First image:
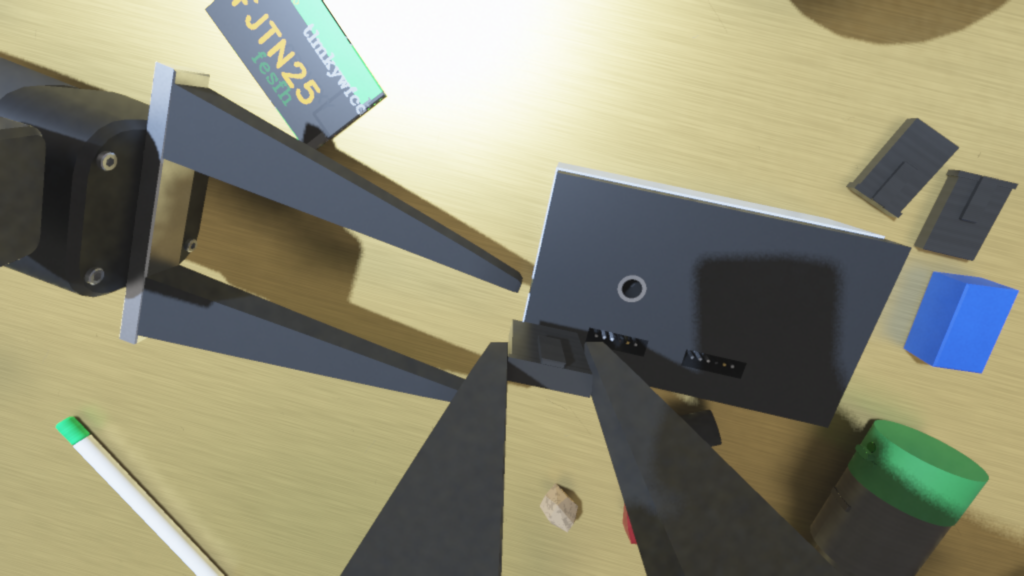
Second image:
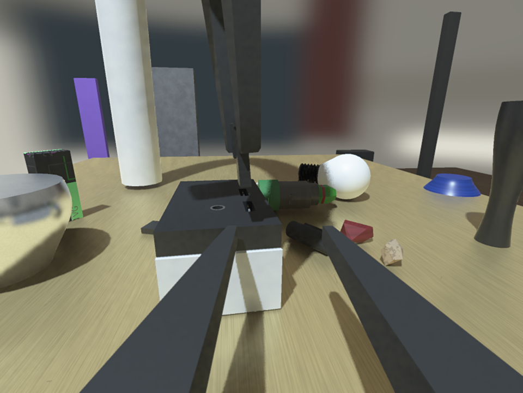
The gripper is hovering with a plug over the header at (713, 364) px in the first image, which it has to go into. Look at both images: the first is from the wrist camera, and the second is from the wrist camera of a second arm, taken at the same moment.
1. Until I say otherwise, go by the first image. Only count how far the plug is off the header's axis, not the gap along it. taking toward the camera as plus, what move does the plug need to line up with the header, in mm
-31.2 mm
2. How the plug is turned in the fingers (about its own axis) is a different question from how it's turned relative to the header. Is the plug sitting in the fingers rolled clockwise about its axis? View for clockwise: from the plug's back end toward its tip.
Yes
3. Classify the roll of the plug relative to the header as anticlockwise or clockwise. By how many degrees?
Clockwise, 1°
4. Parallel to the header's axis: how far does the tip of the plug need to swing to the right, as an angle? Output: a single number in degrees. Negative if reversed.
7
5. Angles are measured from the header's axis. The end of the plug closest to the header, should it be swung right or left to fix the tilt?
It should be swung right.
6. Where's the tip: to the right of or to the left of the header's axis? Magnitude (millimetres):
Left, 43.9 mm
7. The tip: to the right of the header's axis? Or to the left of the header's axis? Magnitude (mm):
Left, 43.9 mm
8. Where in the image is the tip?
(542, 334)
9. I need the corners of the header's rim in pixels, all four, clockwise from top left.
(686, 349), (747, 362), (740, 379), (680, 365)
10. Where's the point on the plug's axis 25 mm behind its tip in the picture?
(548, 372)
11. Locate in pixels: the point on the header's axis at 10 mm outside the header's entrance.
(723, 379)
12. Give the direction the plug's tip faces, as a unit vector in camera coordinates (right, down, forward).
[0.01, -0.25, 0.97]
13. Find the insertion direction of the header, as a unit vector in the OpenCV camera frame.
[0.11, -0.29, 0.95]
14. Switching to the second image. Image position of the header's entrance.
(243, 192)
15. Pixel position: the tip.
(244, 184)
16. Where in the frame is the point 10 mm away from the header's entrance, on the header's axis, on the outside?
(243, 177)
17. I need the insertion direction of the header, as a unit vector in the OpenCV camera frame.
[0.00, 0.96, 0.28]
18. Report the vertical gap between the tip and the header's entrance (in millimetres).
18.6 mm
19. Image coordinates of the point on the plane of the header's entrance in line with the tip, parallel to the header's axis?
(244, 221)
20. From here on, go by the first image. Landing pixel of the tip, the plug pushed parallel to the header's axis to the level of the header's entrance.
(545, 311)
